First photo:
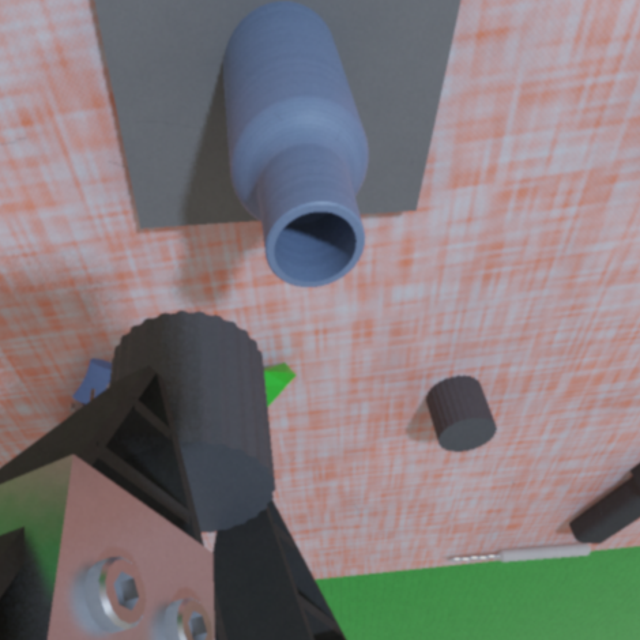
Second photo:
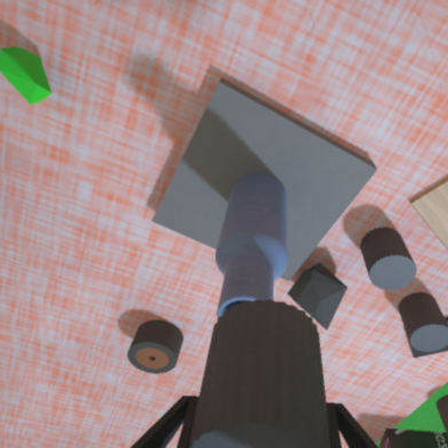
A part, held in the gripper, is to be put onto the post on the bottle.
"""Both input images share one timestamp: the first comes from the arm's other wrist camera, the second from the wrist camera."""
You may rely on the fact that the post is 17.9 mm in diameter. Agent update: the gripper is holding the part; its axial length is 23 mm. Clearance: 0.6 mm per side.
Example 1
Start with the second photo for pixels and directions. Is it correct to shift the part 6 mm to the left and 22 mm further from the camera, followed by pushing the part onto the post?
Yes. It's already straight, so go ahead.

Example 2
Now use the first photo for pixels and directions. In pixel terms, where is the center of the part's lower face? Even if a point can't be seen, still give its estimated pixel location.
[188, 368]

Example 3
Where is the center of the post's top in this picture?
[315, 248]

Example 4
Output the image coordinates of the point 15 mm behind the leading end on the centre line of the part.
[188, 444]

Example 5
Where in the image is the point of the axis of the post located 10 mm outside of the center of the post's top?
[322, 285]

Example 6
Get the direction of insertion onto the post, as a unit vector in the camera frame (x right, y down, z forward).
[-0.05, -0.81, 0.59]

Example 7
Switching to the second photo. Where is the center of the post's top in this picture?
[244, 316]

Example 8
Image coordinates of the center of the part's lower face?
[265, 337]

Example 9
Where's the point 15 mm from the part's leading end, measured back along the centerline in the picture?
[262, 408]

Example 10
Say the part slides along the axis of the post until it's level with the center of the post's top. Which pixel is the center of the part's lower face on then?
[269, 264]

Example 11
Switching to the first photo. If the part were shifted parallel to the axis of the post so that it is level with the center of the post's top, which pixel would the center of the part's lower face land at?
[188, 274]
